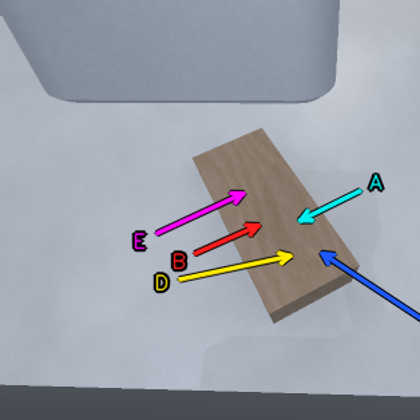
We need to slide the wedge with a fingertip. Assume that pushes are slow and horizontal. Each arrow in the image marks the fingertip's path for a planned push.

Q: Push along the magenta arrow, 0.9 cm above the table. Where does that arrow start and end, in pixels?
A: From (157, 233) to (242, 193)

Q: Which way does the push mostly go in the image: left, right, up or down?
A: right

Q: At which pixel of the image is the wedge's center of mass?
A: (278, 232)

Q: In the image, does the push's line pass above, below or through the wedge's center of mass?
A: Above it

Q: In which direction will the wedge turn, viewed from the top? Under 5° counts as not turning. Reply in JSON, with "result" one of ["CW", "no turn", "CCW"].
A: {"result": "CW"}
